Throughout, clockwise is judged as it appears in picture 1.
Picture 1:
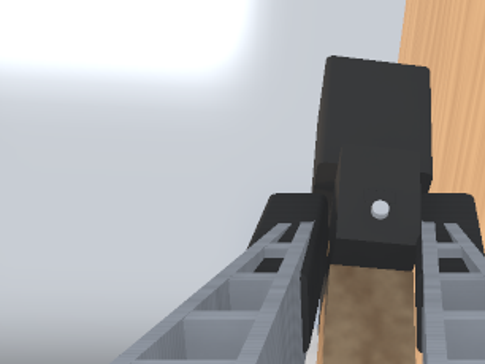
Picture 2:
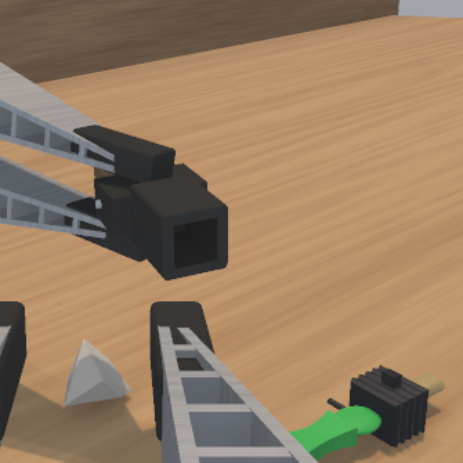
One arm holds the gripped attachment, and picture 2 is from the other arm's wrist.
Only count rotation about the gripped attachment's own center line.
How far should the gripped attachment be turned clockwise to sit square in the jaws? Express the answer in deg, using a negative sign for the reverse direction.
-10
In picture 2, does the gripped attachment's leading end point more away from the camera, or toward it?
Toward
